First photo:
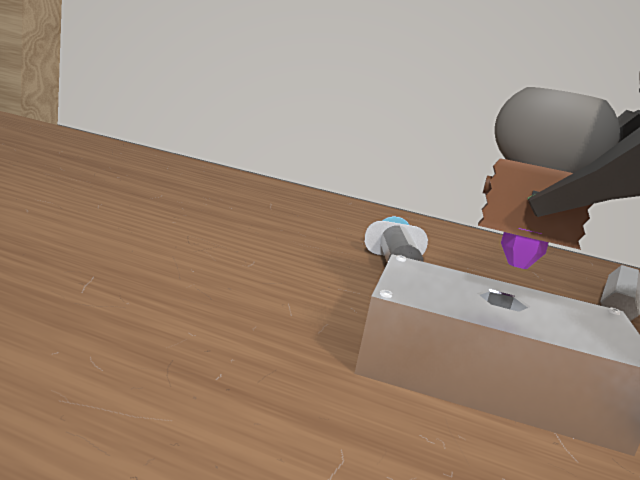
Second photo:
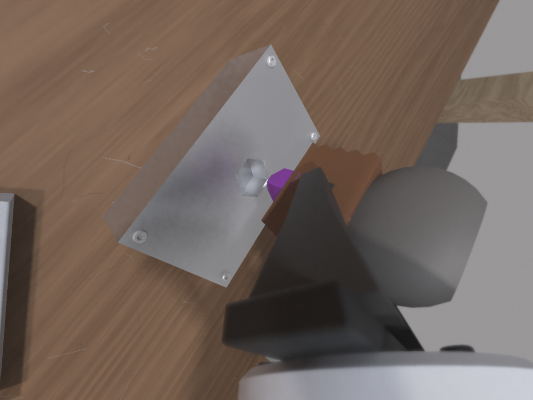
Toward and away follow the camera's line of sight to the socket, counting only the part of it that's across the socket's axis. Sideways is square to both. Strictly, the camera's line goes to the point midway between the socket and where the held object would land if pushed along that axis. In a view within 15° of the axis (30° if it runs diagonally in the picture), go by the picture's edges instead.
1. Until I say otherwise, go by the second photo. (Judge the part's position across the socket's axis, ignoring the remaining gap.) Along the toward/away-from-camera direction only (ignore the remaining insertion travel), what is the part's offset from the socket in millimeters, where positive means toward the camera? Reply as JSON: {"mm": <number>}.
{"mm": 3.0}

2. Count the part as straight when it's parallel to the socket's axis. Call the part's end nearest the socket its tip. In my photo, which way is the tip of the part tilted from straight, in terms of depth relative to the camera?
Toward the camera

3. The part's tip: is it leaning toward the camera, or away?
toward

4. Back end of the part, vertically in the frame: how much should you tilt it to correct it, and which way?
3.5°, up

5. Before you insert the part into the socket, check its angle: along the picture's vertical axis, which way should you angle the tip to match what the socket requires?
Down
